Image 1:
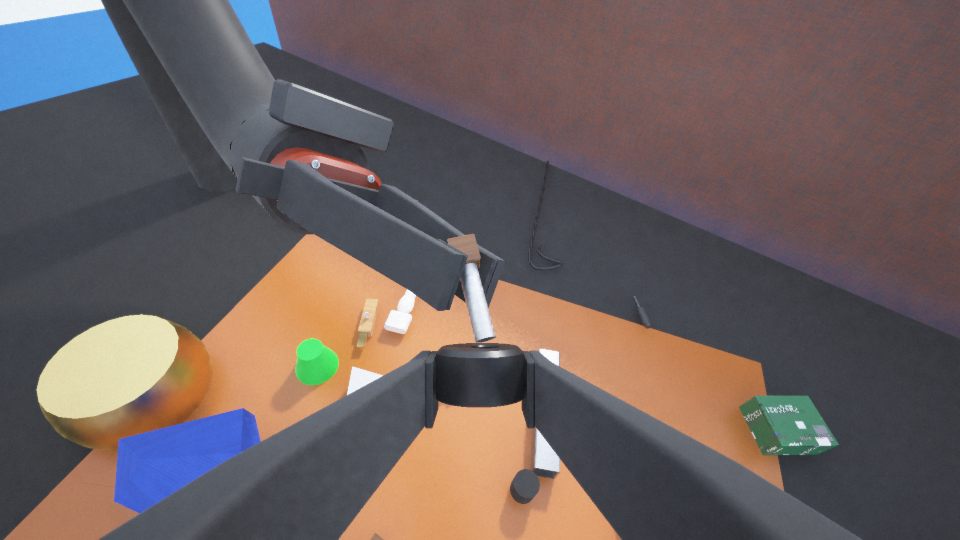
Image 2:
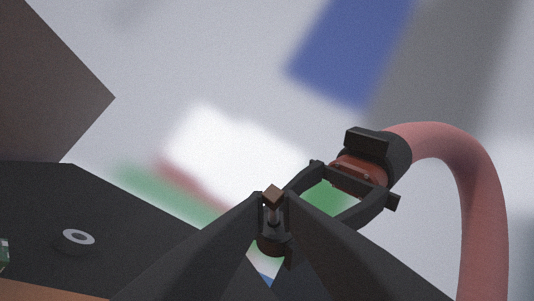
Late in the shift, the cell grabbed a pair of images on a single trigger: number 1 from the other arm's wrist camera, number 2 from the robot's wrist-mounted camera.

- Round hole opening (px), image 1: [485, 346]
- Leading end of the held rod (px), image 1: [485, 339]
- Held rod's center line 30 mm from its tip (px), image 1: [466, 263]
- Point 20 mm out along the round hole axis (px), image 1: [485, 290]
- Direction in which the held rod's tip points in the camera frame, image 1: [0.25, 0.91, -0.34]
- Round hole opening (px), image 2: [273, 222]
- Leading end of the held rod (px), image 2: [273, 220]
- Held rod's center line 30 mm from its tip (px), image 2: [273, 200]
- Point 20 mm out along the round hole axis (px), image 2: [273, 201]
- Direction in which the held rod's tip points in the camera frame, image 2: [0.03, 0.66, 0.75]
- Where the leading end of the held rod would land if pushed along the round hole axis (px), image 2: [273, 222]
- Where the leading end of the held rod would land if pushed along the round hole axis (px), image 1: [485, 346]

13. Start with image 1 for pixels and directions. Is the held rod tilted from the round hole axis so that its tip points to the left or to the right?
Right

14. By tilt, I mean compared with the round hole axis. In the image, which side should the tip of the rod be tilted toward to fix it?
Left

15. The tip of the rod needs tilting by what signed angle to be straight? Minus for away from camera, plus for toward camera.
-15.0°

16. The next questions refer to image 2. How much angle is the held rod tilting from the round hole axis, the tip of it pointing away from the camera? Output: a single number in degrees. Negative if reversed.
20.4

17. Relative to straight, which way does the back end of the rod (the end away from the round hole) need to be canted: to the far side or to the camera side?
Far side
